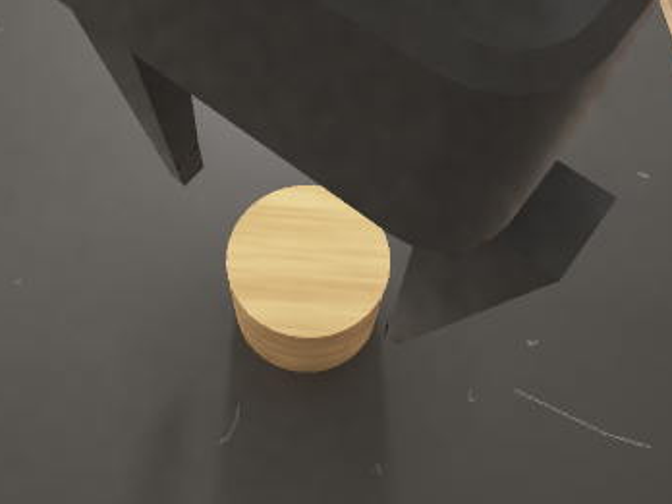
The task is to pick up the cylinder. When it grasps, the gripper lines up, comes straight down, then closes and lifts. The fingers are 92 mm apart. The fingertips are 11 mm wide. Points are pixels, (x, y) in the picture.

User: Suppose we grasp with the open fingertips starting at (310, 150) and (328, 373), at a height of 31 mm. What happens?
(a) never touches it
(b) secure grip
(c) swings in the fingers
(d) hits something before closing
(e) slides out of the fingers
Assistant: b
